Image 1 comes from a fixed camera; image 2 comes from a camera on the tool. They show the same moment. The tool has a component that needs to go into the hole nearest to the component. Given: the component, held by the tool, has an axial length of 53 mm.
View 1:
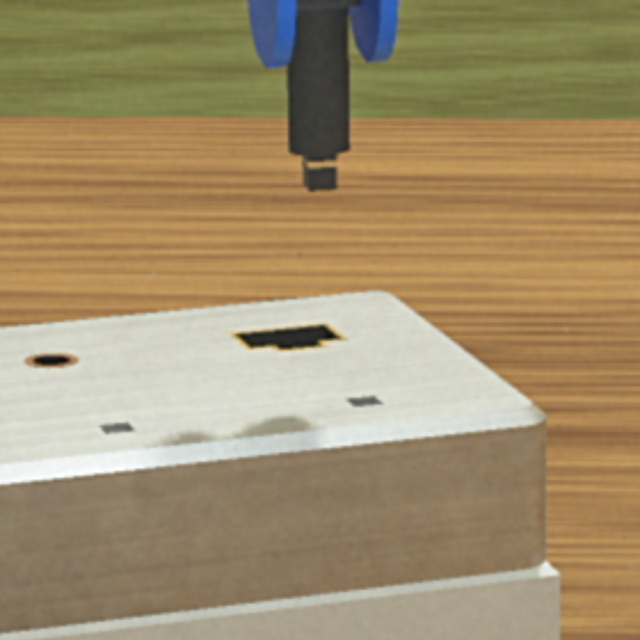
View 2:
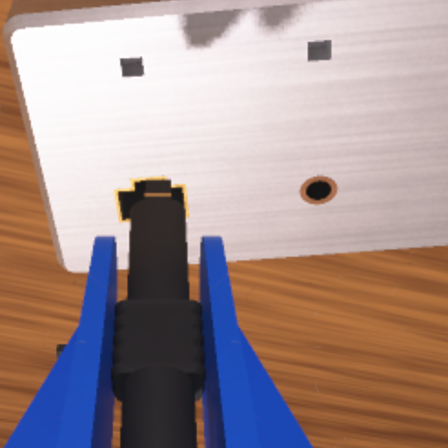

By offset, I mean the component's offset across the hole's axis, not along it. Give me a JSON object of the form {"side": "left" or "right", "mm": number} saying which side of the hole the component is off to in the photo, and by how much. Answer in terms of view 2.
{"side": "right", "mm": 4.4}
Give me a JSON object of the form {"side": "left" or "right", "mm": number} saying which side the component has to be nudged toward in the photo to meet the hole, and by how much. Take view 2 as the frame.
{"side": "left", "mm": 4.4}
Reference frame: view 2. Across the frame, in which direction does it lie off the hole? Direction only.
right
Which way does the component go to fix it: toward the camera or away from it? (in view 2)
Toward the camera, 3.5 mm.
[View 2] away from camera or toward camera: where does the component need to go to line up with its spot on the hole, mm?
toward camera, 3.5 mm
